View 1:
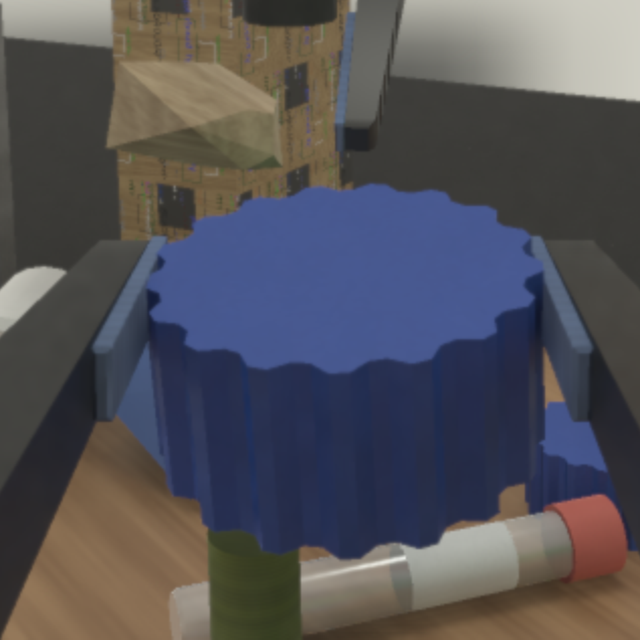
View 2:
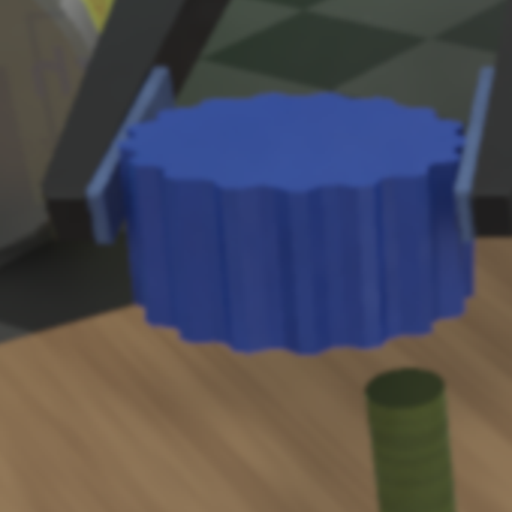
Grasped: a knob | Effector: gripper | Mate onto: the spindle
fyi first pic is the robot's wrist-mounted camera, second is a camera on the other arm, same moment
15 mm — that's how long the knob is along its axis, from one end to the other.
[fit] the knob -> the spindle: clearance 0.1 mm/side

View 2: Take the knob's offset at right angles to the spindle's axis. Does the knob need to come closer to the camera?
Yes.
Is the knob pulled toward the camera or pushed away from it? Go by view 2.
pushed
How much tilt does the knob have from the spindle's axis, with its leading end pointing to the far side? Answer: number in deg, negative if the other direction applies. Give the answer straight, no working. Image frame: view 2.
-7.0
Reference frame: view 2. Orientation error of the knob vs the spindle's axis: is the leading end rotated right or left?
Left
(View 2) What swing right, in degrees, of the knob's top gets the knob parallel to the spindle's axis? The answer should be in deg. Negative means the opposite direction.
-3.5
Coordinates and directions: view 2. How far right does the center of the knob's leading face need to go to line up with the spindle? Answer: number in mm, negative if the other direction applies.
+8.2
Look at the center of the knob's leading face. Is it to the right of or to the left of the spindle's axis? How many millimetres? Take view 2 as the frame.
Left, 8.2 mm
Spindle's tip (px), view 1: (253, 530)
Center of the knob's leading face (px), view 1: (352, 431)
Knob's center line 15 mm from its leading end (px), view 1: (343, 271)
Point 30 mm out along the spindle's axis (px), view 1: (244, 196)
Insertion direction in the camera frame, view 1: [0.01, 0.99, 0.17]
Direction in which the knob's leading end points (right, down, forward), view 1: [0.05, 0.95, 0.30]
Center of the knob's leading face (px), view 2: (308, 292)
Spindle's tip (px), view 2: (404, 387)
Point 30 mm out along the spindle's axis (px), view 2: (375, 107)
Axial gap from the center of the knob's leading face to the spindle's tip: 9.9 mm
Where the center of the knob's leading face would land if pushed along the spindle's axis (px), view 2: (319, 379)
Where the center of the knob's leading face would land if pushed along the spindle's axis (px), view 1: (353, 540)
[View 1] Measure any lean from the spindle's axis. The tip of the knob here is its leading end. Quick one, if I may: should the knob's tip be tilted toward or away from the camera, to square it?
Toward
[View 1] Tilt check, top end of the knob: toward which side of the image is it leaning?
Left
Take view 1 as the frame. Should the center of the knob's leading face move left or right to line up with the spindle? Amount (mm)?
Left, 8.6 mm
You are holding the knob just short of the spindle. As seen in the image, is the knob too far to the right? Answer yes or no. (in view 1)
Yes
